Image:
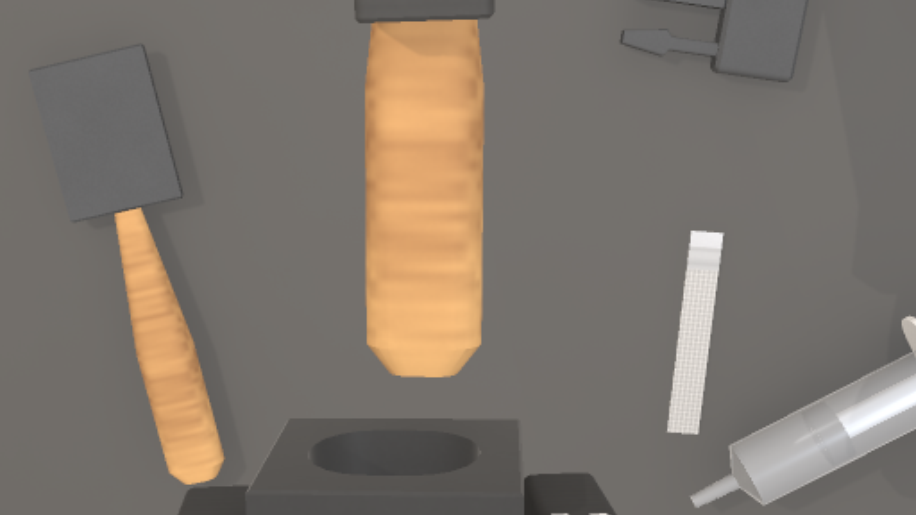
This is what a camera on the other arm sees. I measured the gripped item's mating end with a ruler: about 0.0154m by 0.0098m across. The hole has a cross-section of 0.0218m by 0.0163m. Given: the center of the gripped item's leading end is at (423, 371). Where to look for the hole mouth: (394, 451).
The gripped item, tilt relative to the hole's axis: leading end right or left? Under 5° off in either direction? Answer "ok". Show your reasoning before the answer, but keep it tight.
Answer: Leading end at (423, 371)
30 mm back along its center line: (424, 146)
If it were straight, that would be at (419, 147)
The difference has a component of 5.1 px right
At about 7.75 px/mm, that's 5.1 / 7.75 = 0.7 mm
Its back end leans asin(0.7 / 30) = 1° that way, so its leading end points left
Answer: ok
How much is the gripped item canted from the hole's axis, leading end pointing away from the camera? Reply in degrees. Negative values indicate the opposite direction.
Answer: -4
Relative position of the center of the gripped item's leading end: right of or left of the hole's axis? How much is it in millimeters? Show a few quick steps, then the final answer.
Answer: Leading end at (423, 371), hole at (394, 451)
Gap along the axis ≈ 7.5 mm
Pushed straight in, it lands at (424, 425)
Its miss has a component of 31.2 px right
Scale that way ≈ 7.61 px/mm
Offset = 31.2 / 7.61 = 4.1 mm
Answer: 4.1 mm right
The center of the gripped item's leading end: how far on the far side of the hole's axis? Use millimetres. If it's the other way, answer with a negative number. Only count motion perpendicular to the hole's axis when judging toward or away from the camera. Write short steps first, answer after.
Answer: Leading end at (423, 371), hole at (394, 451)
Gap along the axis ≈ 7.5 mm
Pushed straight in, it lands at (424, 425)
Its miss has a component of 25.7 px away from the camera
Scale that way ≈ 2.57 px/mm
Offset = 25.7 / 2.57 = 10.0 mm
Answer: 10.0
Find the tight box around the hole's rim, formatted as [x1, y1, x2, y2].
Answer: [308, 430, 479, 475]
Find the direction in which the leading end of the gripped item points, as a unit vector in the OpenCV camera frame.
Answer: [0.00, 0.99, 0.16]
